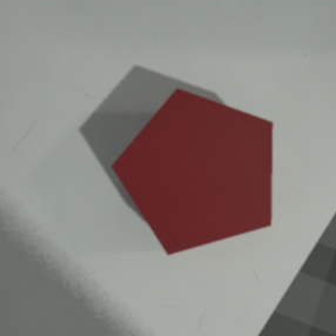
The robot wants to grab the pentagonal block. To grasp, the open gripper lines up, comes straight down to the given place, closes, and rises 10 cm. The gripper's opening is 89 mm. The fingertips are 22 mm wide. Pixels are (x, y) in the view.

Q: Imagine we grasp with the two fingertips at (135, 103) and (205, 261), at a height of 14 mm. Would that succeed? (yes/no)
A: yes
